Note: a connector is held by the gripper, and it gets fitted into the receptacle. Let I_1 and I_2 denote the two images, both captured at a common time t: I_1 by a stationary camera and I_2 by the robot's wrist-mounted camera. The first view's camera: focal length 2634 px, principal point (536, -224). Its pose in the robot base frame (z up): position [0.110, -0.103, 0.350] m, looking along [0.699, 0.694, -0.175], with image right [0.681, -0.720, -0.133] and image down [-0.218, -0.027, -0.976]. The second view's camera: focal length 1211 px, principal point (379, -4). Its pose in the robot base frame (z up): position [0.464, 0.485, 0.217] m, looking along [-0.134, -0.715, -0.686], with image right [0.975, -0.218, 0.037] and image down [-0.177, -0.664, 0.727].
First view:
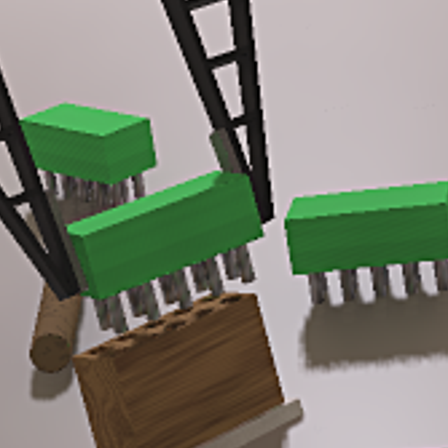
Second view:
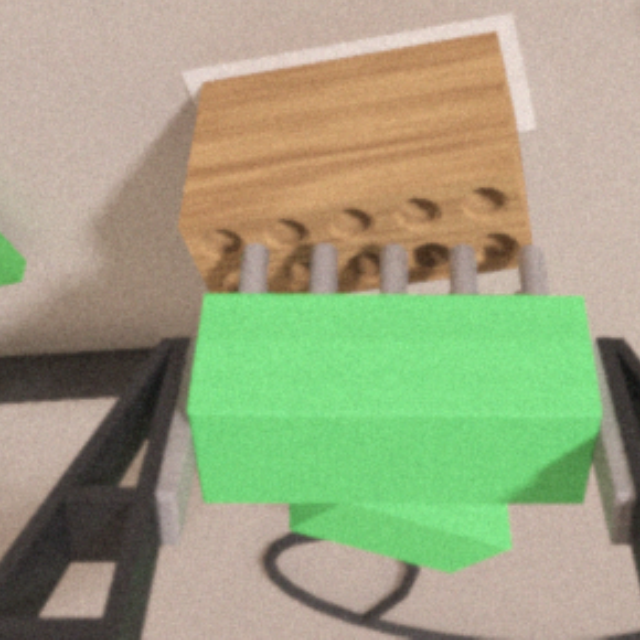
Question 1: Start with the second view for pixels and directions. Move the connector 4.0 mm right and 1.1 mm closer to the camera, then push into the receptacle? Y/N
No. That move goes the wrong way. Roll the connector 13° counterclockwise, as seen from its tail end. Shift the connector 4.0 mm left and 1.1 mm closer to the camera. Then slide it straight in.
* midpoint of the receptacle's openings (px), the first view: (164, 324)
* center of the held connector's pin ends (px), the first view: (179, 304)
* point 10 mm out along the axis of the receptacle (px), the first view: (153, 282)
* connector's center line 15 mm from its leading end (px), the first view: (161, 240)
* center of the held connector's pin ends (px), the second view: (393, 274)
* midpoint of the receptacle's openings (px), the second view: (359, 246)
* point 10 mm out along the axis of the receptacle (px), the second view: (358, 314)
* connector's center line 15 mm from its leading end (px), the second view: (393, 384)
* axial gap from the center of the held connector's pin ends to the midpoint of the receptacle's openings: 3.4 mm
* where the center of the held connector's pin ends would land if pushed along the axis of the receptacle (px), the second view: (392, 252)
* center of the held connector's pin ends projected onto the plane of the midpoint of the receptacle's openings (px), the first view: (182, 318)

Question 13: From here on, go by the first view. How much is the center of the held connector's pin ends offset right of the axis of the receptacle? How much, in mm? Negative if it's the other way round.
4.2

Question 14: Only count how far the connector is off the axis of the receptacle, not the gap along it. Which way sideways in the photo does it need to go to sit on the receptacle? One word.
left

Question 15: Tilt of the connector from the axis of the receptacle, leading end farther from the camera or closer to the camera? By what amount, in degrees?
1° farther
